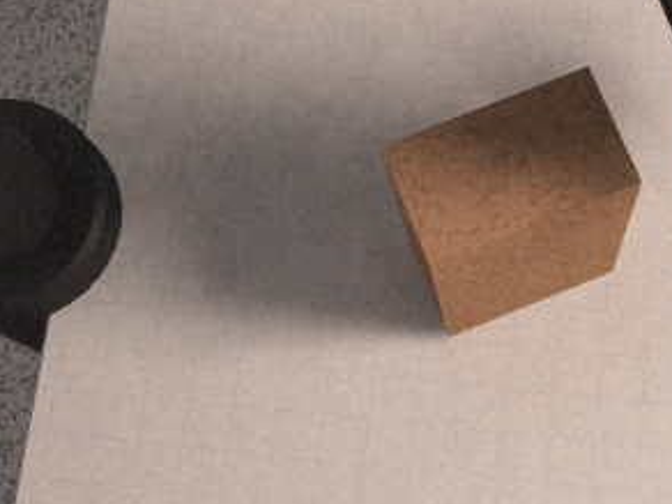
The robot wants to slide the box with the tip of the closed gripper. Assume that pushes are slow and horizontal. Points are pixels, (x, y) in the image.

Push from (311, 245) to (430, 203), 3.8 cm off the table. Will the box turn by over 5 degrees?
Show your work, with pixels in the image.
In the image, it goes mostly right.
The center of mass is at (510, 216). Projected to the push's height, it's at (510, 227).
The push's line passes above the center of mass.
Pushing right, above the center of mass, turns it clockwise.
Answer: Yes
